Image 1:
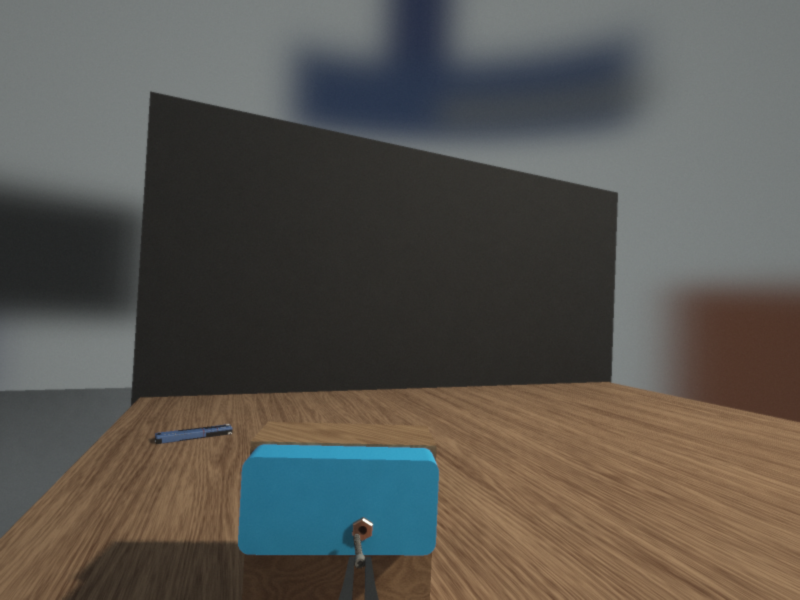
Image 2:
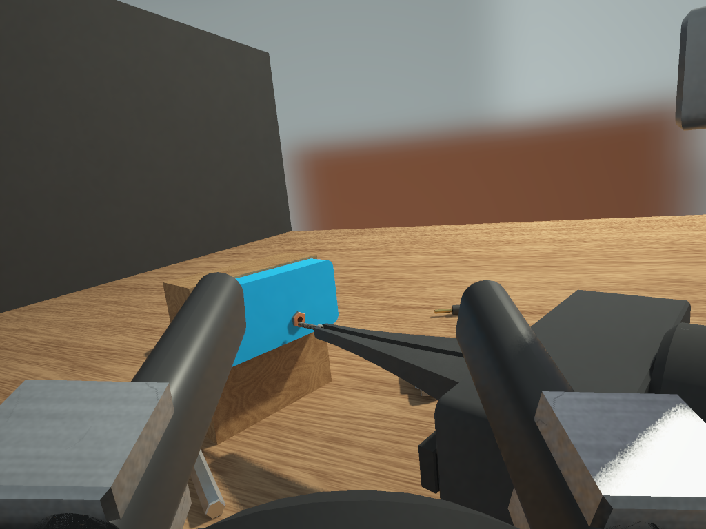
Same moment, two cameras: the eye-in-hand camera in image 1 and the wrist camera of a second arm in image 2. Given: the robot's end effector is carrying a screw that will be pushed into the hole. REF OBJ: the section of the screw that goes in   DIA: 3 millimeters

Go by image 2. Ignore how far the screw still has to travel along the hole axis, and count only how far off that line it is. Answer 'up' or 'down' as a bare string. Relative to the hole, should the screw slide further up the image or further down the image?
up

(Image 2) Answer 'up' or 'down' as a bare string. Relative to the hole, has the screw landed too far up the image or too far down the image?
down

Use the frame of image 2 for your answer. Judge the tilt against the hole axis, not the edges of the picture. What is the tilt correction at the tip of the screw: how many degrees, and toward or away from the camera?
6° away from the camera

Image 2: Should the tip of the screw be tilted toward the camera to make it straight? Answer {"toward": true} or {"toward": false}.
{"toward": false}

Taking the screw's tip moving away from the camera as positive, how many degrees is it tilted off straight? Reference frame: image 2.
-6°

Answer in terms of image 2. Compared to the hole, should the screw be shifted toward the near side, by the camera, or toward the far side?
Toward the far side, 1 mm.

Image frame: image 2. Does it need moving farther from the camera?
Yes.
